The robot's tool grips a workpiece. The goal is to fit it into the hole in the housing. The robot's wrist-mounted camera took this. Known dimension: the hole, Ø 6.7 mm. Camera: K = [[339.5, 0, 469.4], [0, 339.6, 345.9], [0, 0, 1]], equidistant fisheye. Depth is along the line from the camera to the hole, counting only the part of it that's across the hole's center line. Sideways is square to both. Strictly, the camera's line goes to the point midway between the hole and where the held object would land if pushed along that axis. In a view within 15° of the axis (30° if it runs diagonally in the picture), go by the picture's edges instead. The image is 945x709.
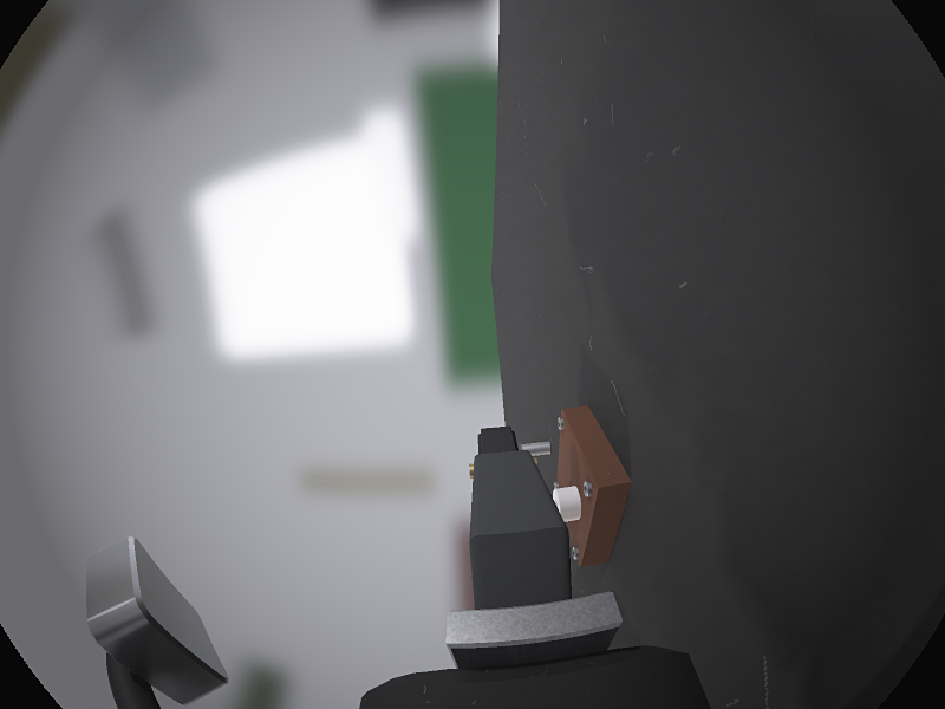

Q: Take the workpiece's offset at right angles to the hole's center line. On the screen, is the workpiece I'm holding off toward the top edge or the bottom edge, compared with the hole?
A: top

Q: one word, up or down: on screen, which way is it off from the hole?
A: up

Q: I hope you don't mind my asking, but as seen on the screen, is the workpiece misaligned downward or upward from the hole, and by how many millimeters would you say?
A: Upward, 27.2 mm
